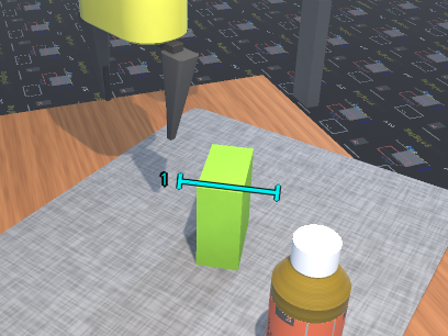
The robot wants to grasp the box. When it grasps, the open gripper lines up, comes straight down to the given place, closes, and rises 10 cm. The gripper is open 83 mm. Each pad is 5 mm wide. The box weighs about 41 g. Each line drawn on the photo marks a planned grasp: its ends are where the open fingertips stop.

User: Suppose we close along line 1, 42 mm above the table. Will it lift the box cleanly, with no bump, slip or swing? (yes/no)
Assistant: yes
